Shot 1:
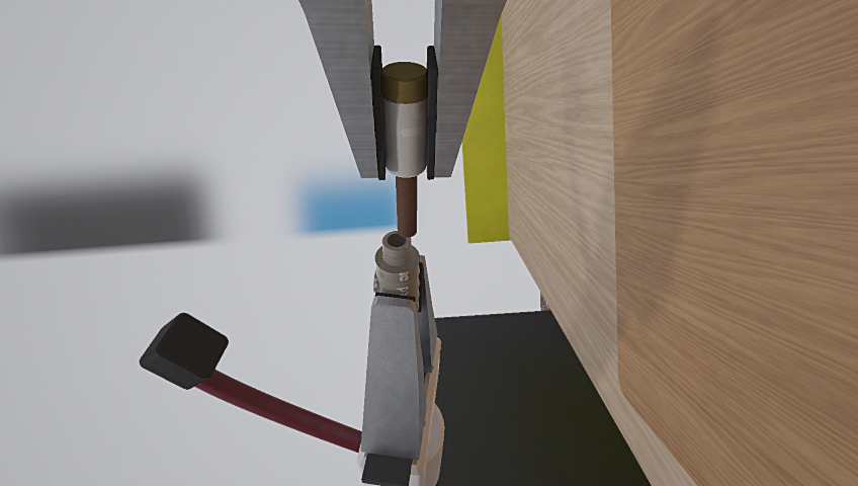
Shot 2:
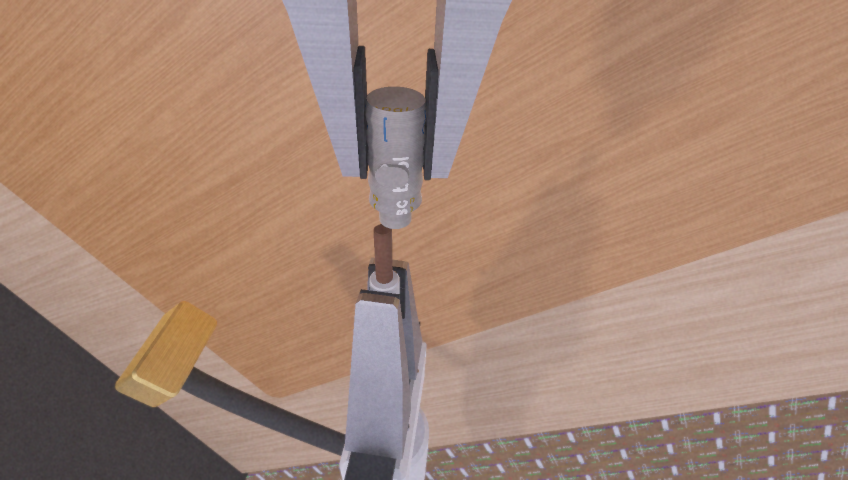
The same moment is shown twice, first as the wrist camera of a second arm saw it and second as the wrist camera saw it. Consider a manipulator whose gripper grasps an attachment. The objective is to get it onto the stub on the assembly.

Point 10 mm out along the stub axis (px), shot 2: (381, 208)
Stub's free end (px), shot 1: (407, 232)
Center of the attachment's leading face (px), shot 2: (395, 219)
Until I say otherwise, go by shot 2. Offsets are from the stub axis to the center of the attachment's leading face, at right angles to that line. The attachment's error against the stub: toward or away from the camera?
Toward
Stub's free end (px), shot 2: (382, 229)
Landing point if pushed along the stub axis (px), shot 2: (395, 238)
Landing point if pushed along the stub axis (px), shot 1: (396, 222)
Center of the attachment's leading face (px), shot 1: (396, 240)
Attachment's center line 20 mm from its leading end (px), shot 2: (395, 171)
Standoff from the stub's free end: 0.0092 m
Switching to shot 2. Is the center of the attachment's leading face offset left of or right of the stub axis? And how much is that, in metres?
0.0047 m right
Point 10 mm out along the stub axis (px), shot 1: (407, 251)
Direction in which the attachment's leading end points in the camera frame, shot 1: [0.03, -0.73, -0.69]
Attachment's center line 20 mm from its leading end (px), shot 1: (398, 274)
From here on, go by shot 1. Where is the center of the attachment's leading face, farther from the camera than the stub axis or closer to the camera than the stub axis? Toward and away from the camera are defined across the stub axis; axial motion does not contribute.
Farther
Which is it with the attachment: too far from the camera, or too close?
Too far from the camera, 5.8 mm.
